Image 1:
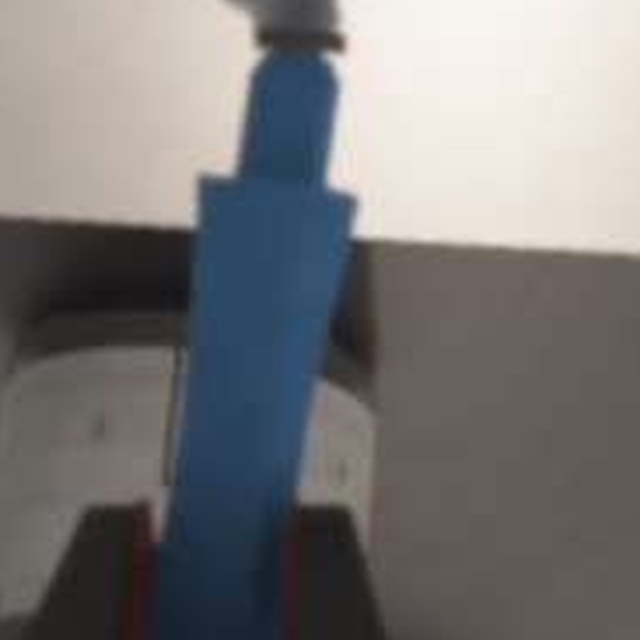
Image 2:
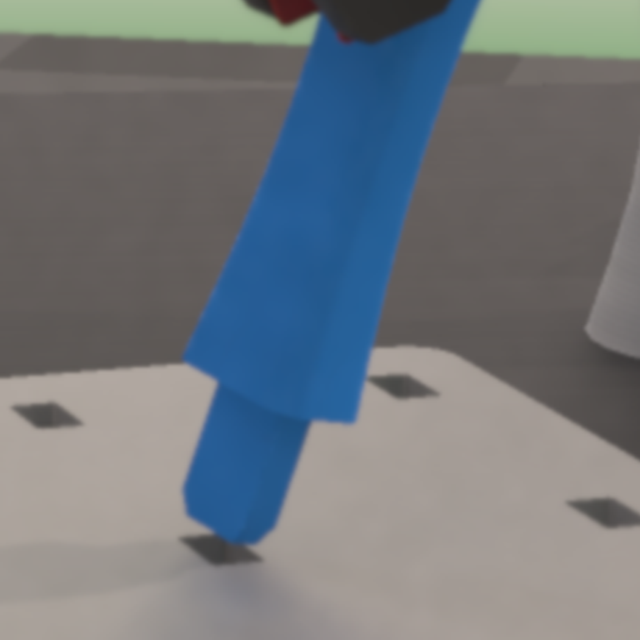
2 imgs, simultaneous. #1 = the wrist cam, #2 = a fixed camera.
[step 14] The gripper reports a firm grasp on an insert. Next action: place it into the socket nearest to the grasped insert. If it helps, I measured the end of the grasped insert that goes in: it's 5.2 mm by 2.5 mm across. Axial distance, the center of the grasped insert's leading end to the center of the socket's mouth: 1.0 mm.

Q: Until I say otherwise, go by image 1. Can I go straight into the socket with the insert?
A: Not yet. Swing the insert's back end 3.0° right and 17.1° toward the camera, pivoting on its leading end. Twist it 22.5° clockwise, as seen from its back end. Then slide it straight in.
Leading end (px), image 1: [299, 56]
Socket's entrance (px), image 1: [300, 41]
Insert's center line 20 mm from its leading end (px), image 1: [250, 384]
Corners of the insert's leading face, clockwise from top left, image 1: [264, 51], [320, 54], [334, 61], [278, 58]
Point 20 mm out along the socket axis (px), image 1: [270, 350]
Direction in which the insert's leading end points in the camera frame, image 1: [0.14, -0.98, 0.13]
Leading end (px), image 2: [220, 530]
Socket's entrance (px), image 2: [220, 549]
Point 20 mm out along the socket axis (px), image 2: [226, 180]
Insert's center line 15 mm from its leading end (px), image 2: [310, 267]
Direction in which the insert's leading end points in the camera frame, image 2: [-0.30, 0.91, 0.30]
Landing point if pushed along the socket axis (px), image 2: [220, 549]
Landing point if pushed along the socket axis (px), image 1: [300, 41]

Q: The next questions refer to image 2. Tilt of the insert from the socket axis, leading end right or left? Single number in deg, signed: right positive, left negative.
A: -17.3

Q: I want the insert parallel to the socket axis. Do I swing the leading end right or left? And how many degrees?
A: Right, 17.3°
